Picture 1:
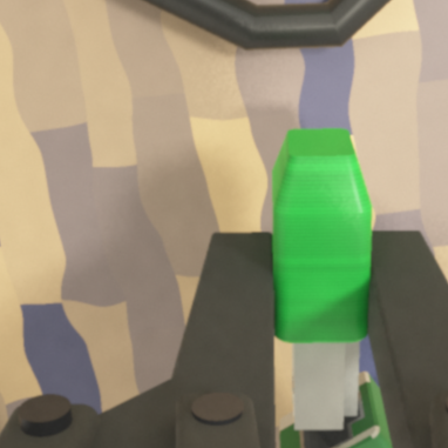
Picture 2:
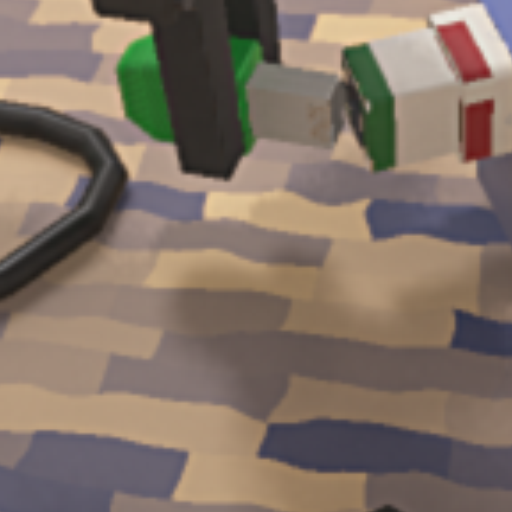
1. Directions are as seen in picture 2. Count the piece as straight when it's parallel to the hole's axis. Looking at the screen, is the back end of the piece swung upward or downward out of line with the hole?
upward
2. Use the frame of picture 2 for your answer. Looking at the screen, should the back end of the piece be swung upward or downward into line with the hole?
downward
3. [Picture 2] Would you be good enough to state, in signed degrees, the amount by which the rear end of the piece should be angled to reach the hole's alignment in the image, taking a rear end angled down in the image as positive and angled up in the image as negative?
+21.2°
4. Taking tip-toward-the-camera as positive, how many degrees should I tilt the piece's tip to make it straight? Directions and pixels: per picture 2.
-26.9 degrees
